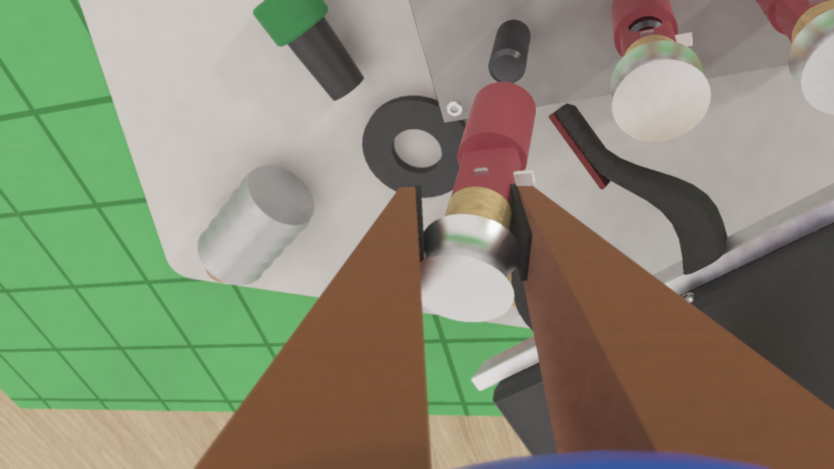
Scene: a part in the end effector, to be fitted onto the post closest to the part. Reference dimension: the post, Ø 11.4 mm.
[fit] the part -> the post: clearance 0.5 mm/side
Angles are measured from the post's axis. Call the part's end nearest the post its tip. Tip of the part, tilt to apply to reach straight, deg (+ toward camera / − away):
-8°

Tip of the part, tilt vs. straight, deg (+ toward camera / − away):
8°

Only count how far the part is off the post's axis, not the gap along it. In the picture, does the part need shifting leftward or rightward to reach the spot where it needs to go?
It needs shifting leftward.

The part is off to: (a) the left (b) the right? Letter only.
b
